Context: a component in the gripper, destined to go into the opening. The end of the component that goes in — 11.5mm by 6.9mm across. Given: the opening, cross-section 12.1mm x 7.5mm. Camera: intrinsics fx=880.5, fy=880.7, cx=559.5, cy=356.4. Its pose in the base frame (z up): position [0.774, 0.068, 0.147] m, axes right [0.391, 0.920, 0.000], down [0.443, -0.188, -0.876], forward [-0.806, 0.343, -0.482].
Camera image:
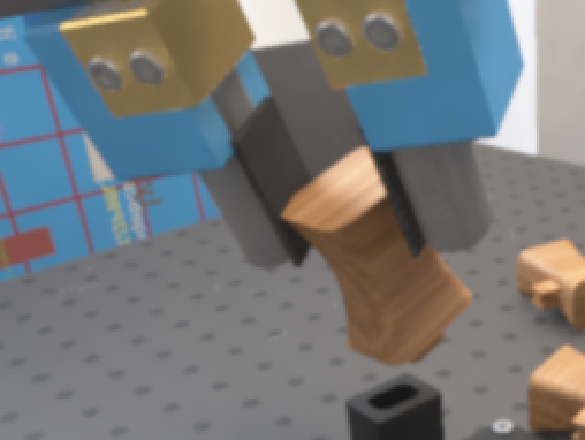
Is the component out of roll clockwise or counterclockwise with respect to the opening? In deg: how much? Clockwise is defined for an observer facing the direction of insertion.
Counterclockwise, 4.8 degrees
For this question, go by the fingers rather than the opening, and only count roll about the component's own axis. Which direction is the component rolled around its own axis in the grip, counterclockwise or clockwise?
Clockwise
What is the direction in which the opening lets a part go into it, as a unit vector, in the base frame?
[0.00, 0.00, -1.00]
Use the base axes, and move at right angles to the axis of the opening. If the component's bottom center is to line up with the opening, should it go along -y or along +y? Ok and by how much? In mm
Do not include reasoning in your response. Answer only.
-y, 8.5 mm
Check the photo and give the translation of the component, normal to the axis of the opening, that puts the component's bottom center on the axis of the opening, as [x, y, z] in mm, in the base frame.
[3.8, -8.5, 0.0]
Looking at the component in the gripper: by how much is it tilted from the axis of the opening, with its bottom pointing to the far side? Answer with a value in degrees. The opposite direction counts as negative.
11.7
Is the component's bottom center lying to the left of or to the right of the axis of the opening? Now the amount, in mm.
Right, 7.6 mm
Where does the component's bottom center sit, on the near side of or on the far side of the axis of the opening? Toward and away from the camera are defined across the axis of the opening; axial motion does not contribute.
Far side
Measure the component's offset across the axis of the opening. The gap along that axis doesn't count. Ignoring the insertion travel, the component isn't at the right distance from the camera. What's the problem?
It's too far from the camera.
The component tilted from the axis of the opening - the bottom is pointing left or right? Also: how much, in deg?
Right, 14.9 degrees
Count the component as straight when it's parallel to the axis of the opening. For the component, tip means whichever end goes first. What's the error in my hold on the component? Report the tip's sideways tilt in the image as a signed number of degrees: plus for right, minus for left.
14.9°
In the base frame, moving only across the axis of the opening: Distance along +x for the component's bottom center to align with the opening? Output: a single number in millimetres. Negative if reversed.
3.8
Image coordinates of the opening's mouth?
(393, 396)
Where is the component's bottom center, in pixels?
(422, 346)
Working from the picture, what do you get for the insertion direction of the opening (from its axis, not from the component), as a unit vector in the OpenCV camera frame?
[0.00, 0.88, 0.48]
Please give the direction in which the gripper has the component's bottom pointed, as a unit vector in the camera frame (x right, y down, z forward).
[0.21, 0.71, 0.67]
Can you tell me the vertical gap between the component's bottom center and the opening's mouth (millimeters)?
9.3 mm
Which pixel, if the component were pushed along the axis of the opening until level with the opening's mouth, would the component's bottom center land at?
(425, 381)
